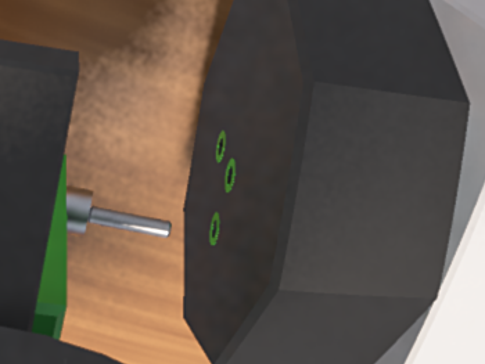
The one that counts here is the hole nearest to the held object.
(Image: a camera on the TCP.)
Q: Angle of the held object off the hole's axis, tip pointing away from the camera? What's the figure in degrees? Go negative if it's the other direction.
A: -4

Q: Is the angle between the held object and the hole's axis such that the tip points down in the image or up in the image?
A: down

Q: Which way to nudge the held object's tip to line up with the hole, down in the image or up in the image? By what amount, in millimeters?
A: up, 1.5 mm

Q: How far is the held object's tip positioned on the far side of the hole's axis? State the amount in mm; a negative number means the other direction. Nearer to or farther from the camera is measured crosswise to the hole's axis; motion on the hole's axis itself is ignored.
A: -2.5

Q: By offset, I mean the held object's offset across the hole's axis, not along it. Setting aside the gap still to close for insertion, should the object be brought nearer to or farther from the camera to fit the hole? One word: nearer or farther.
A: farther

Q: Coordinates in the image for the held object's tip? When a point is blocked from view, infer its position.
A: x=170, y=230

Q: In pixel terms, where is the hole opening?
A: x=214, y=228

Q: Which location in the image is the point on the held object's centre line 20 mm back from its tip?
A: x=79, y=212

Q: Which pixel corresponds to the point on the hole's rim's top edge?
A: x=215, y=219

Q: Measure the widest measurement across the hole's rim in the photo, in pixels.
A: 19 px

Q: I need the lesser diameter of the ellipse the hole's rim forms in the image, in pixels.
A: 5 px

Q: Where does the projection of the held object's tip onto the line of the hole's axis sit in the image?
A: x=169, y=223

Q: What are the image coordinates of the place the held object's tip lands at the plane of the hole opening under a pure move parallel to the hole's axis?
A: x=216, y=235

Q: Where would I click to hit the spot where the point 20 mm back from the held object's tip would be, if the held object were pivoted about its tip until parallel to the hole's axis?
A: x=78, y=216
